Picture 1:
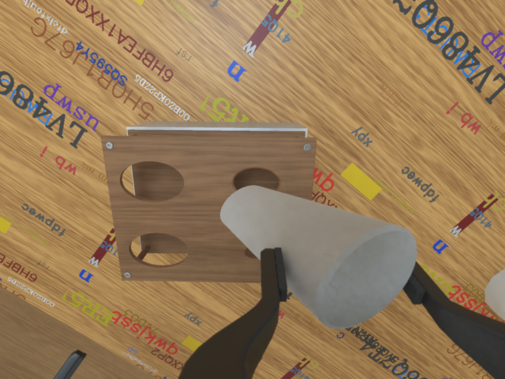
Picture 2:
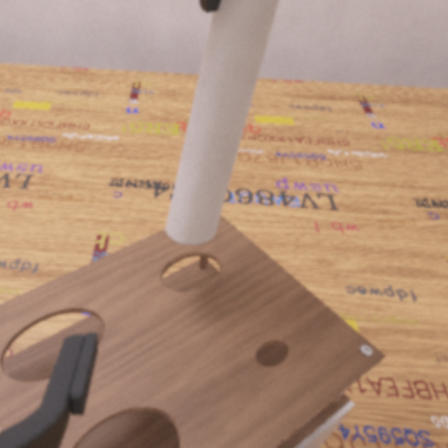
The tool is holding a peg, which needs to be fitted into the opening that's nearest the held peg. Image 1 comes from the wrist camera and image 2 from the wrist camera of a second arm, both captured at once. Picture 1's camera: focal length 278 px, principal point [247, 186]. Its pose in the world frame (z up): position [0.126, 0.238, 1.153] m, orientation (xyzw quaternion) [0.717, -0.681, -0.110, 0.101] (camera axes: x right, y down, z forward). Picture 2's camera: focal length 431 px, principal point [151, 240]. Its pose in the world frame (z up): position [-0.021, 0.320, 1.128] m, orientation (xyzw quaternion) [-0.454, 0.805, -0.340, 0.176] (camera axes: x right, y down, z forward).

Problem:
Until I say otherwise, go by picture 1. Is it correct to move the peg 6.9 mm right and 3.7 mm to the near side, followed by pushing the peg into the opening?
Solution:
Not yet. Swing the peg's tail end 18° left and 12° to the far side, pivoting on its tip. Roll it 31° clockwise, as seen from its tail end. Then make that move, and push it straight in.

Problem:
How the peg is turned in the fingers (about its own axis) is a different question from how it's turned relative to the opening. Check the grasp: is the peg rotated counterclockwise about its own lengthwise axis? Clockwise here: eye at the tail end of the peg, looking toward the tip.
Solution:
yes
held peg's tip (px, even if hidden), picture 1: [243, 205]
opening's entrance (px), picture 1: [256, 183]
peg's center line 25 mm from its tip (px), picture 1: [259, 214]
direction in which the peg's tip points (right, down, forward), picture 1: [-0.30, -0.10, 0.95]
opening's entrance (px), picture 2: [191, 270]
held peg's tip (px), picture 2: [190, 231]
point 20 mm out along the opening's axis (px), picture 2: [196, 238]
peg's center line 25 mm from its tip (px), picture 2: [205, 169]
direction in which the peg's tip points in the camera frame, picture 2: [-0.18, 0.89, 0.42]
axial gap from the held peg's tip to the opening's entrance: 30.6 mm
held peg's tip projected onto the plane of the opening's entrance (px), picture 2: [184, 282]
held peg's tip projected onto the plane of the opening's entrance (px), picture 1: [245, 188]
